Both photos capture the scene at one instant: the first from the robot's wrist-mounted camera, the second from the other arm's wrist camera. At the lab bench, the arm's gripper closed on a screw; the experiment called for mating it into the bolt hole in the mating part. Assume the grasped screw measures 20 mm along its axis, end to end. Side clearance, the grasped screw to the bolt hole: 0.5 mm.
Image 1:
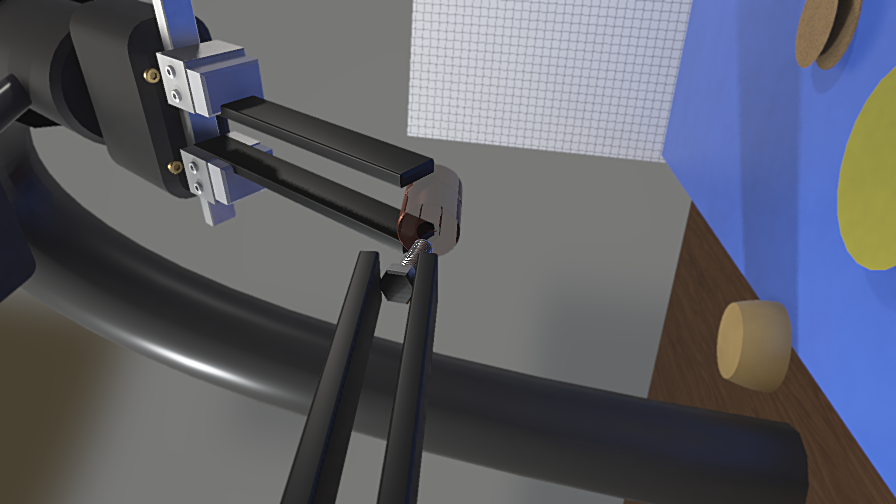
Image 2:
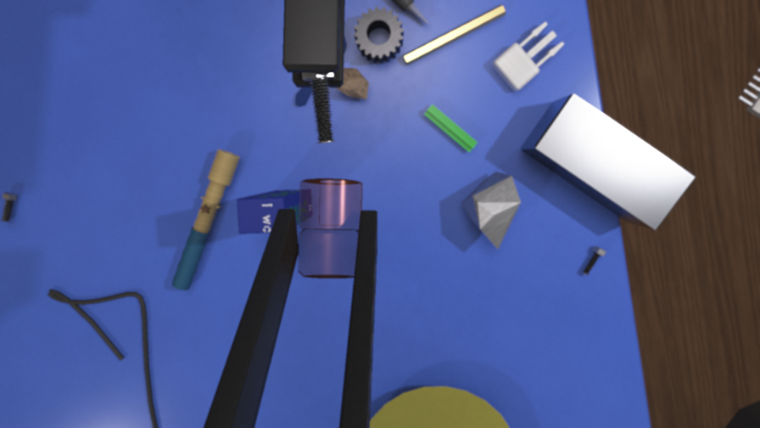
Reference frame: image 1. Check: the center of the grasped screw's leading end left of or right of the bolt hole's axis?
Left
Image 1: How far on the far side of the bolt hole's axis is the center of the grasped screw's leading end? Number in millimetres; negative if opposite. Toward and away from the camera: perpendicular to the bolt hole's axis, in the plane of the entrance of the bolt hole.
-1.6
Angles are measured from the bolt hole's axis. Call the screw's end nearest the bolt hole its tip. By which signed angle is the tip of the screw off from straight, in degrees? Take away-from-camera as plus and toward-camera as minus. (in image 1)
+5°
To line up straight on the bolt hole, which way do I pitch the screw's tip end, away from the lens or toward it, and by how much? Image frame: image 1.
Toward the lens, 5°
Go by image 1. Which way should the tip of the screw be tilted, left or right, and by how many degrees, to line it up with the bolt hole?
Left, 12 degrees
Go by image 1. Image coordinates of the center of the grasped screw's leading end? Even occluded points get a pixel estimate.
(423, 247)
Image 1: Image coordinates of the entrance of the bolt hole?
(428, 231)
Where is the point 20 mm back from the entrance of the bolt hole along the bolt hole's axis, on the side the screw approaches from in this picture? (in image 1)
(421, 277)
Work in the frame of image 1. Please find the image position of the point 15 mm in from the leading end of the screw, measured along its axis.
(403, 277)
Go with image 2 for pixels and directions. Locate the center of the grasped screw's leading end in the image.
(325, 142)
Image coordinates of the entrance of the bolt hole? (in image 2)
(331, 181)
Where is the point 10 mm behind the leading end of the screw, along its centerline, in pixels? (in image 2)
(321, 103)
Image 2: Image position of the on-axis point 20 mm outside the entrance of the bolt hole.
(333, 105)
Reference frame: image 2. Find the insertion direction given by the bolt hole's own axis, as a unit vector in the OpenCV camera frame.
[-0.02, 1.00, -0.05]
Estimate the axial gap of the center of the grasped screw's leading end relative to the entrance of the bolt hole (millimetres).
10.2
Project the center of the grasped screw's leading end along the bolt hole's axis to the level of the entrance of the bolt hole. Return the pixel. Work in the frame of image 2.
(325, 181)
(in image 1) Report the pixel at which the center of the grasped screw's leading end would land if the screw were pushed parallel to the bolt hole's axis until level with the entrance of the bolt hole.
(426, 226)
